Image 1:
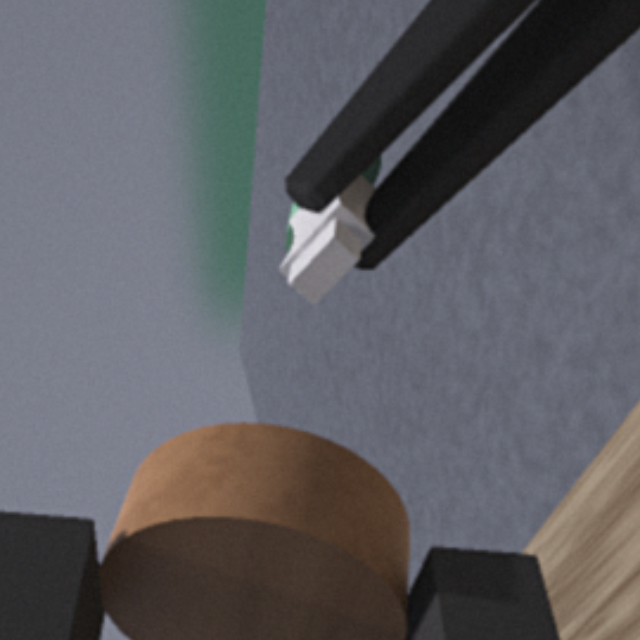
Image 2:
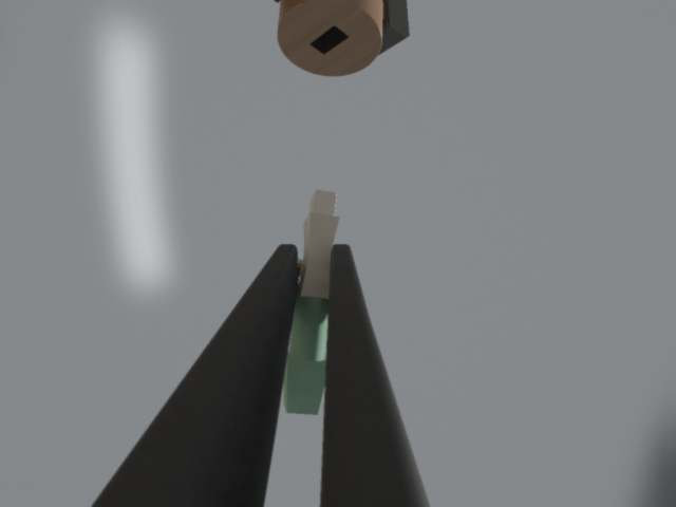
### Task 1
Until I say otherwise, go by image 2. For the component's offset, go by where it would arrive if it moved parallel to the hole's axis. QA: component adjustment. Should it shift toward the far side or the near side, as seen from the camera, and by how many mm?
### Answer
Far side, 1.4 mm

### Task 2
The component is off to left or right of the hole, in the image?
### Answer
Right

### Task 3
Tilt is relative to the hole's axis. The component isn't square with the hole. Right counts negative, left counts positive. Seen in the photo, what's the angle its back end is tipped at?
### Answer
3°

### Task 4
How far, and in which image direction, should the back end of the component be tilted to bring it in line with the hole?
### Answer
3° to the right

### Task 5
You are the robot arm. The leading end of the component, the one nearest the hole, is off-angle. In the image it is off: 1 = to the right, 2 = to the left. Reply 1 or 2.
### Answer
1

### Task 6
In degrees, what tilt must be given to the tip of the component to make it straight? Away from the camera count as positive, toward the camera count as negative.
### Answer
+6°

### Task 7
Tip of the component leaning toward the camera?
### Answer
Yes
